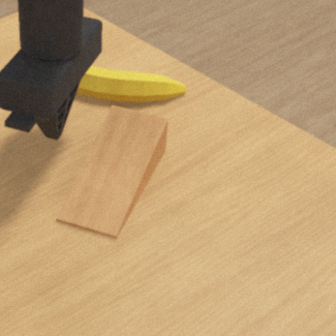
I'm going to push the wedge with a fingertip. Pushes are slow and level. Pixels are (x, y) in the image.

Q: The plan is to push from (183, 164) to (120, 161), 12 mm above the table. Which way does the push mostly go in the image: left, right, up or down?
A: left

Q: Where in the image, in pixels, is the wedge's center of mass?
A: (121, 161)

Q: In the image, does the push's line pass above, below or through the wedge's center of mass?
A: Through it

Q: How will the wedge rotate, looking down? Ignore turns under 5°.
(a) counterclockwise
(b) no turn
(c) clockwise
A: b
